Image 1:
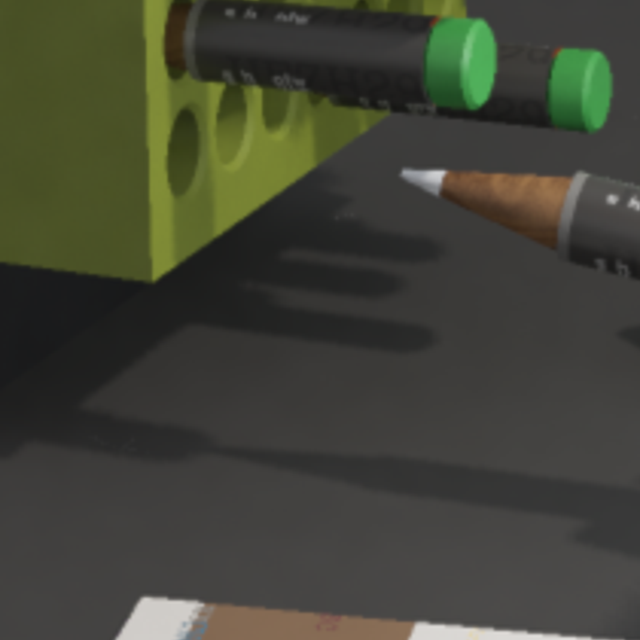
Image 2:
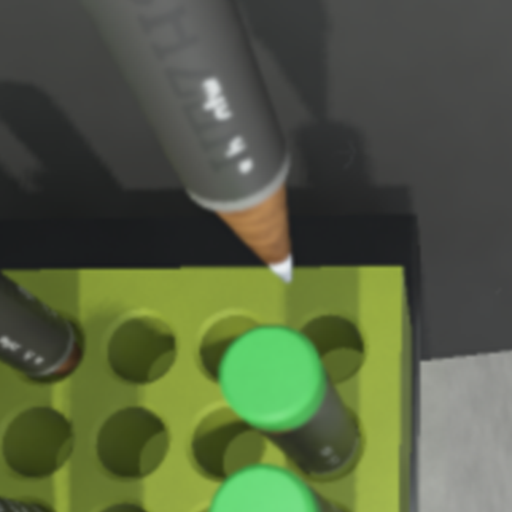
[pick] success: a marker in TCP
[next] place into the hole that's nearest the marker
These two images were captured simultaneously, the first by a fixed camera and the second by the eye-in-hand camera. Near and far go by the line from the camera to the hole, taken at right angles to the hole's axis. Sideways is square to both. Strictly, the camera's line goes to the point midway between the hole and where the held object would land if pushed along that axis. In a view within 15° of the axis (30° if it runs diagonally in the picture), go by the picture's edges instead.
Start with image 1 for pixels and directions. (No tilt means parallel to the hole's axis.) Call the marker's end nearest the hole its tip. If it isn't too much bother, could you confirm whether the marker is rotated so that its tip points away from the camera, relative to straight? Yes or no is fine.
No

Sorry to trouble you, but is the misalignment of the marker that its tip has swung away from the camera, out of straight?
No

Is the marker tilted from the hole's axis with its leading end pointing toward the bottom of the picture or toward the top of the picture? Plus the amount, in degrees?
up, 8 deg

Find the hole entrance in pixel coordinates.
[187, 152]

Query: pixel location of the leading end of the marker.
[402, 173]

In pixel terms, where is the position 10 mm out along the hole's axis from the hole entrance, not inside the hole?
[237, 158]

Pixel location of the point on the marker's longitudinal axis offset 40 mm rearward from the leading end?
[618, 228]

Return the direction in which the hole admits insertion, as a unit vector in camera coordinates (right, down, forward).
[-0.88, -0.04, 0.48]

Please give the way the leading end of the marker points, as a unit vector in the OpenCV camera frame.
[-0.90, -0.19, 0.40]

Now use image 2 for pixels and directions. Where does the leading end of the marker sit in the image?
[287, 277]

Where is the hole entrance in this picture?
[327, 346]

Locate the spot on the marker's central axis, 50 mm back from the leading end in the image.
[191, 69]

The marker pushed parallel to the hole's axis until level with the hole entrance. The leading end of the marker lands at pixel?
[322, 347]

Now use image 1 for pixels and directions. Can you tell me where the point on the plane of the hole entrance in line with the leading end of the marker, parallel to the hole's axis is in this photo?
[190, 149]

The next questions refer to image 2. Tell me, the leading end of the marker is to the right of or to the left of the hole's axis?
left

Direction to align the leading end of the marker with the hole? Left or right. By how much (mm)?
right, 1.2 mm
